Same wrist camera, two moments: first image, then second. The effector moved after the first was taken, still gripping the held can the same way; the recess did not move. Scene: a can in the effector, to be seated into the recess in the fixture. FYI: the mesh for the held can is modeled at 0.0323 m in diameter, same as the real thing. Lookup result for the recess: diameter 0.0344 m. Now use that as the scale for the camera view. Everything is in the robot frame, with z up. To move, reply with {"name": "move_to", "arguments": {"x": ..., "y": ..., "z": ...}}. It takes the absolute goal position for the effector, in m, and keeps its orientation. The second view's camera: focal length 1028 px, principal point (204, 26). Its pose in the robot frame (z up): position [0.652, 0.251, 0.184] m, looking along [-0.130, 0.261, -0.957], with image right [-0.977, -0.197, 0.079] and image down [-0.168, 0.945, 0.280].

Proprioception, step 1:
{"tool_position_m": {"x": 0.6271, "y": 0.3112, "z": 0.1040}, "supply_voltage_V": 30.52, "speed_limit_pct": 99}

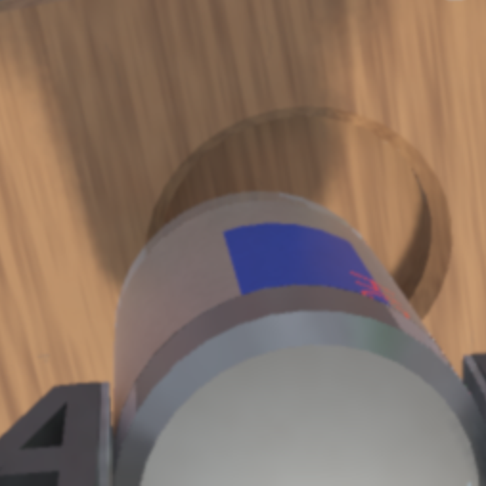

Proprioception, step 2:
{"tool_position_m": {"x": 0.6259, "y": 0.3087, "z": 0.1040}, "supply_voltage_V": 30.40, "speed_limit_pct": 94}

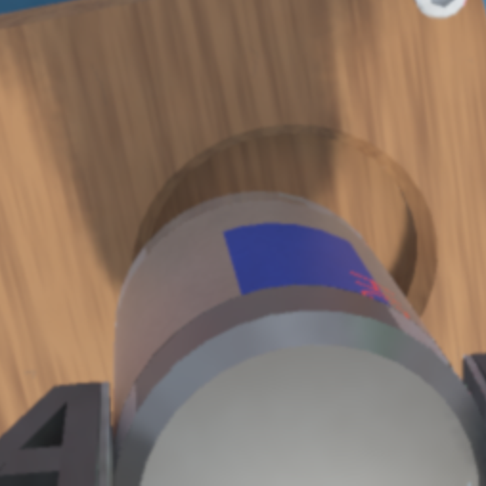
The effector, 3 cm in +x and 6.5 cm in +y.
{"name": "move_to", "arguments": {"x": 0.6559, "y": 0.3737, "z": 0.1040}}
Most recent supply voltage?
30.40 V
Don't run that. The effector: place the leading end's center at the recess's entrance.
{"name": "move_to", "arguments": {"x": 0.6214, "y": 0.3056, "z": 0.0964}}
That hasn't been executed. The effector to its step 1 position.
{"name": "move_to", "arguments": {"x": 0.6271, "y": 0.3112, "z": 0.1040}}
